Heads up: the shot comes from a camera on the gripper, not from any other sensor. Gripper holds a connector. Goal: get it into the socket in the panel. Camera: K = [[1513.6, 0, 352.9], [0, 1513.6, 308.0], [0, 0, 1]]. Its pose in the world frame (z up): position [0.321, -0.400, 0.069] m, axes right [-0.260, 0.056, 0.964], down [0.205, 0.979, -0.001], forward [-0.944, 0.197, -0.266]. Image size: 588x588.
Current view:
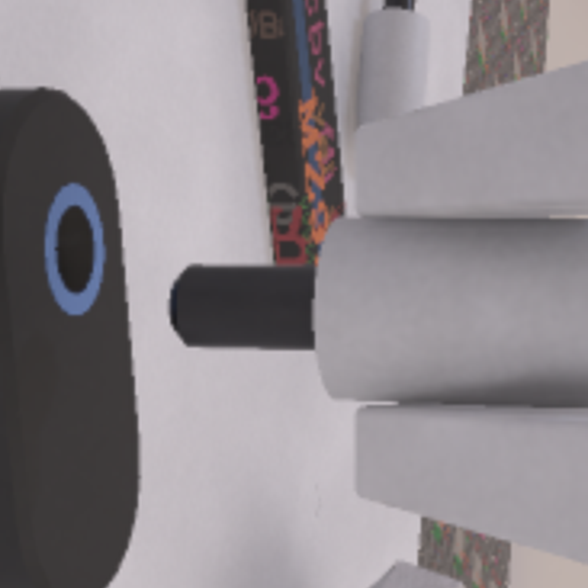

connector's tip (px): (180, 305)
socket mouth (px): (75, 249)
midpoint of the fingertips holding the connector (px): (412, 311)
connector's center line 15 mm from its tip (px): (400, 310)
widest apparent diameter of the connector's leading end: 58 px
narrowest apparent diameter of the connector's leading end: 22 px
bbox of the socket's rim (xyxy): [54, 204, 94, 294]
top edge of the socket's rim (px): (74, 204)
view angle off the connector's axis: 68 deg
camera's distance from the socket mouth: 10.4 cm
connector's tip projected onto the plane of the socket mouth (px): (71, 305)
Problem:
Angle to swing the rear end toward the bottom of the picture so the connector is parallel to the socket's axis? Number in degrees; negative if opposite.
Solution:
-1
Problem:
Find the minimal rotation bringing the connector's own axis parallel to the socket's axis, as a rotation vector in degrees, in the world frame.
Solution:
[1, 0, 0]
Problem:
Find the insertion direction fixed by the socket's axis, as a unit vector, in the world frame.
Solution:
[0.00, 0.00, -1.00]
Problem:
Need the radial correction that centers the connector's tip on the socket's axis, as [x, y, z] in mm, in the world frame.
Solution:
[-1.3, -3.6, 0.0]
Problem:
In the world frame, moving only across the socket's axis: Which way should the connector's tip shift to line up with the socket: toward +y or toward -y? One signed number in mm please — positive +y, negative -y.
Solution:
-3.6
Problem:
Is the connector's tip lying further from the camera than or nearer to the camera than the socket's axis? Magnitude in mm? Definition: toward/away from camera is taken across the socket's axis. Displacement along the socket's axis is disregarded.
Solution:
nearer, 0.7 mm
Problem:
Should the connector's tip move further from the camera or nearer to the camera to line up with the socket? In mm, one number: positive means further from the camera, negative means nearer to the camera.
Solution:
0.7
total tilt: 1 deg
